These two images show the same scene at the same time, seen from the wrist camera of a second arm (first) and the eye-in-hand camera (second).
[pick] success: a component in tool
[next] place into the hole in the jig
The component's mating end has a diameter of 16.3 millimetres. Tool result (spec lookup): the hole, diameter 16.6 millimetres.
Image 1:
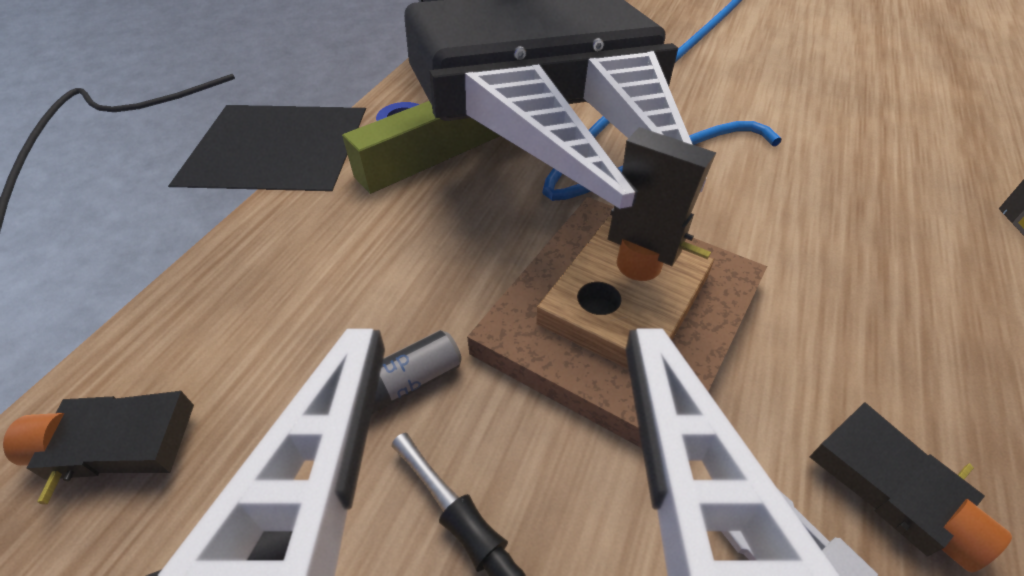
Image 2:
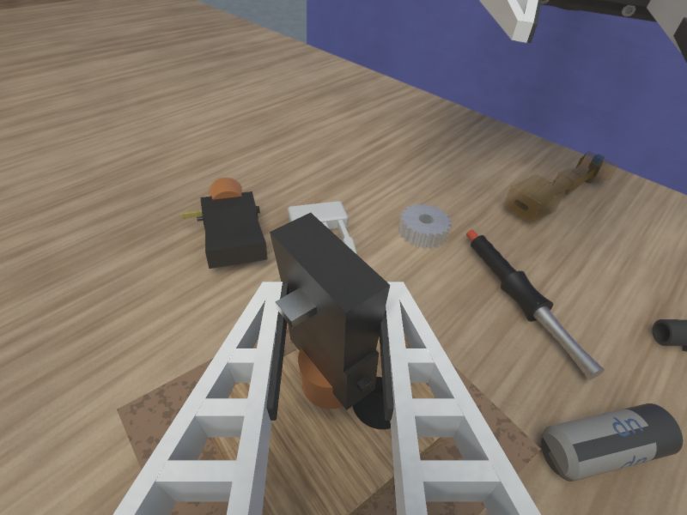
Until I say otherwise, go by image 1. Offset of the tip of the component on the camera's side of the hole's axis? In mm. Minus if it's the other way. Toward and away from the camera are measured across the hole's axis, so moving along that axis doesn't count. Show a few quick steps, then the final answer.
Image 1: tip at x=638, y=266, hole at x=599, y=297
Image 2: tip at x=331, y=381, hole at x=379, y=401
Let g be the gap along the axis, d the offset away from image 1's camera, and s the offset to the right in image 1
s ≈ 11.7 mm
In image 1 it looks 13.7 mm out along the axis: 0.66 g + 0.75 d - 0.03 s = 13.7
In image 2 it looks 1.4 mm out along the axis: 0.48 g - 0.83 d + 0.28 s = 1.4
Solving: g = 11.3 mm, d = 8.8 mm
So: -8.8
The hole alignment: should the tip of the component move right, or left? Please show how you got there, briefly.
Tip at x=638, y=266, hole at x=599, y=297
Gap along the axis ≈ 11.4 mm
Pushed straight in, it lands at x=633, y=286
Its miss has a component of 31.6 px right
Scale that way ≈ 2.69 px/mm
Offset = 31.6 / 2.69 = 11.7 mm
So: Left
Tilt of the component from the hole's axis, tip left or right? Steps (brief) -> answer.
Tip at x=638, y=266
30 mm back along its center line: x=656, y=198
If it were straight, that would be at x=653, y=202
The difference has a component of 2.6 px right
At about 3.14 px/mm, that's 2.6 / 3.14 = 0.8 mm
Its back end leans asin(0.8 / 30) = 2° that way, so its tip points left
So: Left
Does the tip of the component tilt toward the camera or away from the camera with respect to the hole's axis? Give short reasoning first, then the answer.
If it were straight, the component would be seen about 45° from end-on
It's seen about 49° from end-on
Its back end leans 49 - 45 = 4° away from the camera, so its tip points toward the camera
So: Toward
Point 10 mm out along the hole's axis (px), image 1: x=602, y=279
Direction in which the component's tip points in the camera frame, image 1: [-0.04, 0.70, 0.72]
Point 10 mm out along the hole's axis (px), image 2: x=384, y=384
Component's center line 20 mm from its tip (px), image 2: x=329, y=341
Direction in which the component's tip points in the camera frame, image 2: [0.00, 0.69, 0.72]
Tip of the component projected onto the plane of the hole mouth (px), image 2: x=329, y=401
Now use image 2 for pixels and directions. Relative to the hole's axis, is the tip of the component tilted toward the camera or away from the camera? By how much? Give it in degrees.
3 degrees away
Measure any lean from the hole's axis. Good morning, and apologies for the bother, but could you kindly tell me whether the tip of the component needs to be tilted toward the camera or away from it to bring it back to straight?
Toward
